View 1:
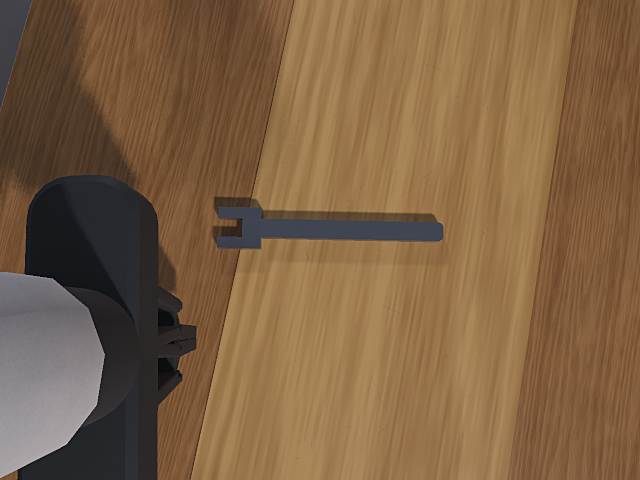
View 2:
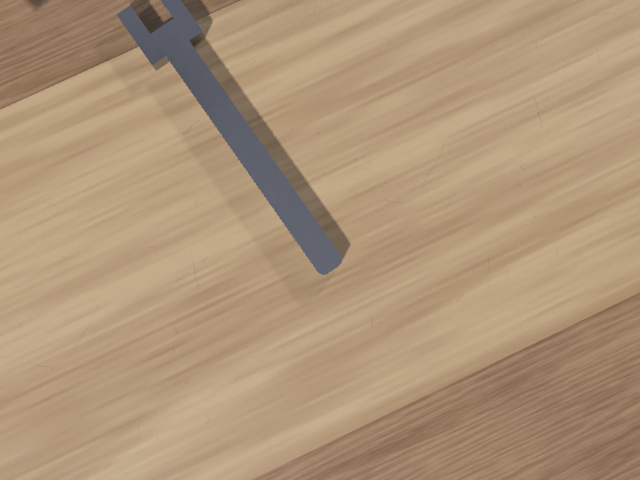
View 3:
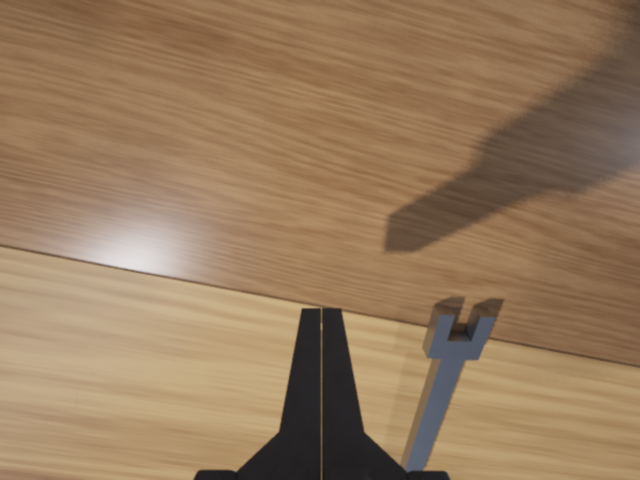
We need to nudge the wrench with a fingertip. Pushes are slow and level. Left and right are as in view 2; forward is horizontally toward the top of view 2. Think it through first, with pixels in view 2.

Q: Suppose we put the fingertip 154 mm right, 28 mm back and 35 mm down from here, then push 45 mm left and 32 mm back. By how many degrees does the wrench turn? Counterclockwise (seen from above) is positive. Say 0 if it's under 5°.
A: Center of mass: [228, 120]
Path: [304, 120] to [213, 183]
Looking along the push, its line passes 22 mm left of the center of mass.
Pushing on the left turns it clockwise.
Answer: -28
